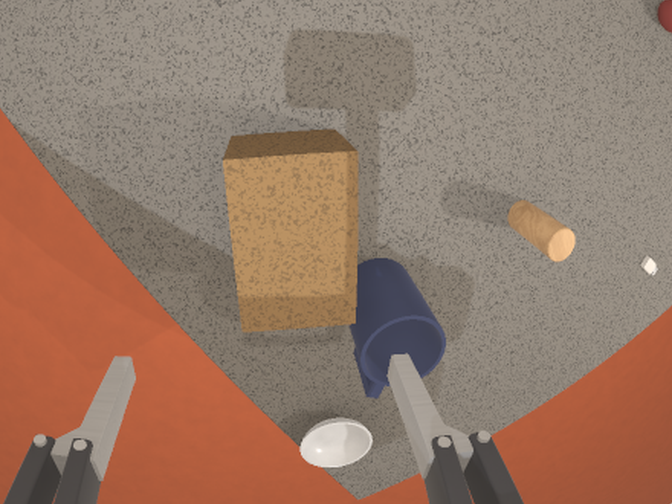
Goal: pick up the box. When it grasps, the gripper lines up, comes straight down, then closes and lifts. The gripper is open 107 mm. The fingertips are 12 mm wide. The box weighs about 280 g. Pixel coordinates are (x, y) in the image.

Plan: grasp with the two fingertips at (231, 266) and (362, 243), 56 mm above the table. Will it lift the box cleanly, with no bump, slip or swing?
Yes
